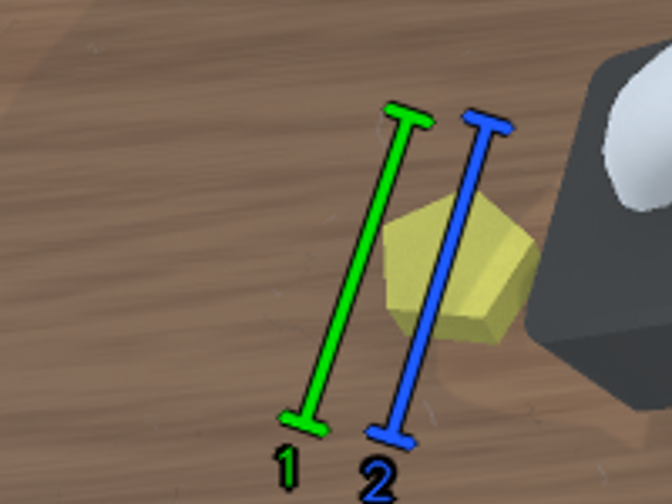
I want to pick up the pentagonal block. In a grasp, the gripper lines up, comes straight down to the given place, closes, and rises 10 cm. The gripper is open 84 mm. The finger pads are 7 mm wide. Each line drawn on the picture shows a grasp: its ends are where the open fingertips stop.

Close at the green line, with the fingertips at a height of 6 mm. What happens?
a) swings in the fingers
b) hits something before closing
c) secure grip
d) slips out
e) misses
e
